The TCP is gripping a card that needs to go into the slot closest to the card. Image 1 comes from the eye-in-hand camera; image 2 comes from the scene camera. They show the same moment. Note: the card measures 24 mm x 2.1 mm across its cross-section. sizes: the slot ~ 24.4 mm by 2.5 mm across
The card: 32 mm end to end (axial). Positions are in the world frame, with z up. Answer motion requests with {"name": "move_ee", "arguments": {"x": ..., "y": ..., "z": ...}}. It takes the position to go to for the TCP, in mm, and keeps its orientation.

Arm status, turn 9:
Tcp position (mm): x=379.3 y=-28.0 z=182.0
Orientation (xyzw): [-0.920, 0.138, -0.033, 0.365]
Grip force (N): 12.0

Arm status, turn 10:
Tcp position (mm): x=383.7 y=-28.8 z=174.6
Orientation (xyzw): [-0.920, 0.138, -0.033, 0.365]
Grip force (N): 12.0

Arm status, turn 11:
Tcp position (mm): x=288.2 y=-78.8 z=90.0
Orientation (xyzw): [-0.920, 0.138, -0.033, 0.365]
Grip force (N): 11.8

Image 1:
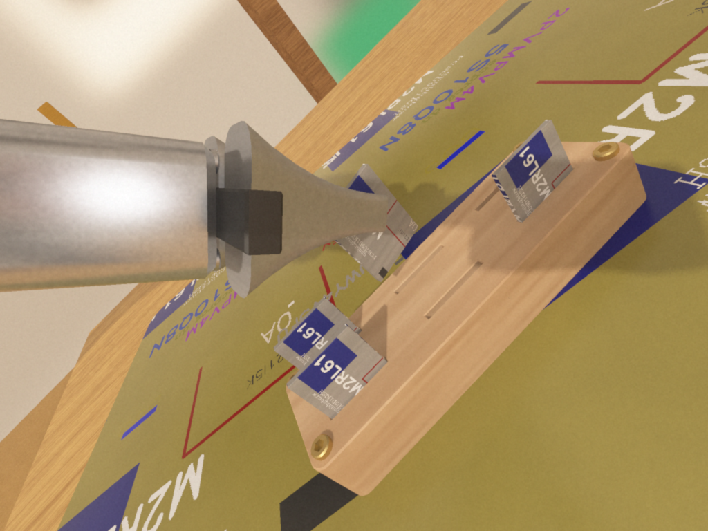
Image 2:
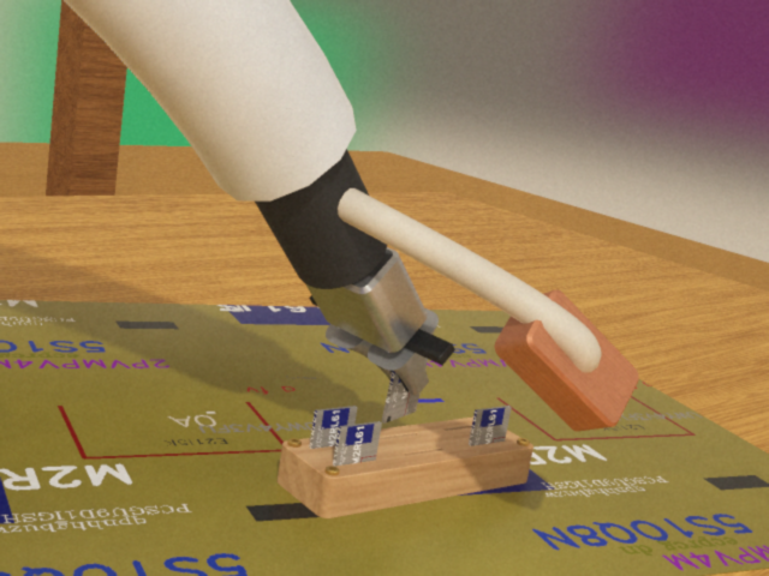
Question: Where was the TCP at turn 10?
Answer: x=383.7 y=-28.8 z=174.6
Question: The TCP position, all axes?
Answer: x=288.2 y=-78.8 z=90.0
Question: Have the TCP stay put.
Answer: {"name": "move_ee", "arguments": {"x": 288.2, "y": -78.8, "z": 90.0}}
